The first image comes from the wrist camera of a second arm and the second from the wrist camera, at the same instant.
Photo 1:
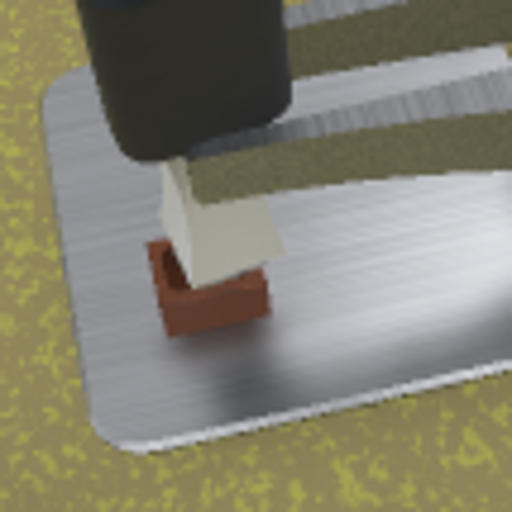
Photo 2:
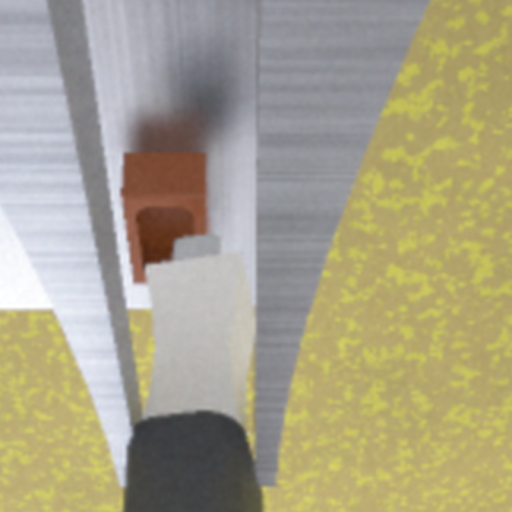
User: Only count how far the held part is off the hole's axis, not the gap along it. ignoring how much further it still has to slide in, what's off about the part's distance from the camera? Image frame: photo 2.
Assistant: it's too close

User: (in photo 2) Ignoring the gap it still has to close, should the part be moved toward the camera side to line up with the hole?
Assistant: No

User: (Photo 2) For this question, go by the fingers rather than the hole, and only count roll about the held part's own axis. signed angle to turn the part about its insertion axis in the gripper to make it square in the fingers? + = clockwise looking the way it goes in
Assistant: +10°

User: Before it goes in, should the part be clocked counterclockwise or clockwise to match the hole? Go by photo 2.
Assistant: clockwise

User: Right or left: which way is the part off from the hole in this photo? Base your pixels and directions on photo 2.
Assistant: It's off to the right.

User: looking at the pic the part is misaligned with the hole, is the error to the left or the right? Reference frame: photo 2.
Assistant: to the right
